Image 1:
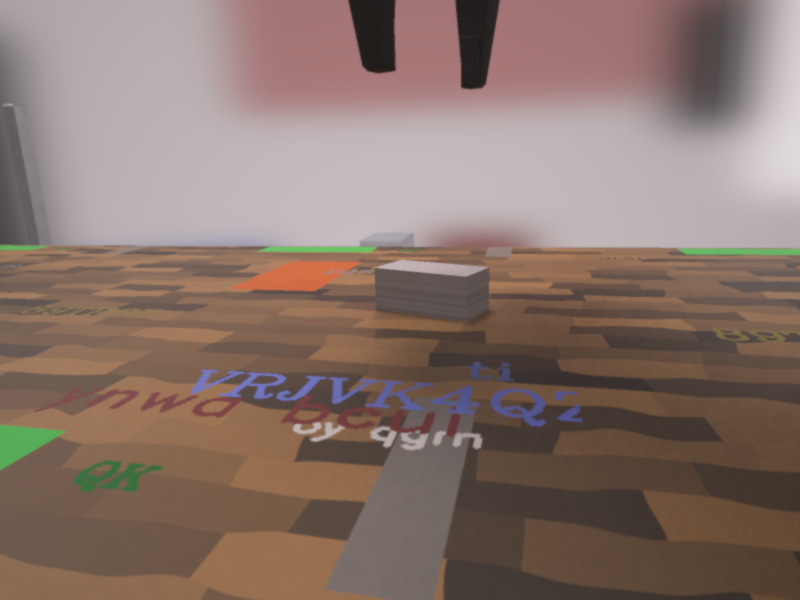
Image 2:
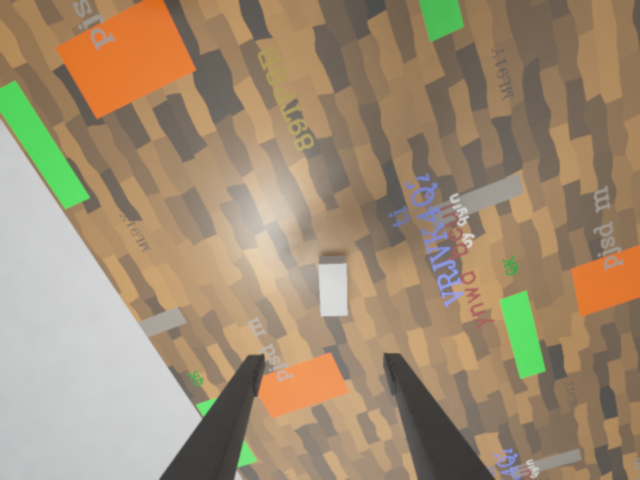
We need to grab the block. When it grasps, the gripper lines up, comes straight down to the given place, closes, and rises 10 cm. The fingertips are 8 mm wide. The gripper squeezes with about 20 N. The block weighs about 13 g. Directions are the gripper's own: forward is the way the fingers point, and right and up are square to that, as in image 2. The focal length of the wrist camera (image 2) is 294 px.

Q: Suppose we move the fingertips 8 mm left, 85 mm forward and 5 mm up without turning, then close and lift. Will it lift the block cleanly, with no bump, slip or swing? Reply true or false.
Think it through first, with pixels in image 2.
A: Open fingertips: (274, 281) and (351, 280)
Their height above the table: 5 mm
Way in: clear.
The fingers overlap it by 13 mm from their tips.
Width at the pads: 19 mm
Once gripped, the pads press on it head-on.
Weight: about 13 g
Center of mass: (332, 285), 3 mm horizontally from the middle of where it's gripped
The pads can hold that.
Answer: true

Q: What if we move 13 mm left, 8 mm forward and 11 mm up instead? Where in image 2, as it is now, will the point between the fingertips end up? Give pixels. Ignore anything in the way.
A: (298, 331)

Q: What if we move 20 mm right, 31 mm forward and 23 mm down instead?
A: (356, 355)
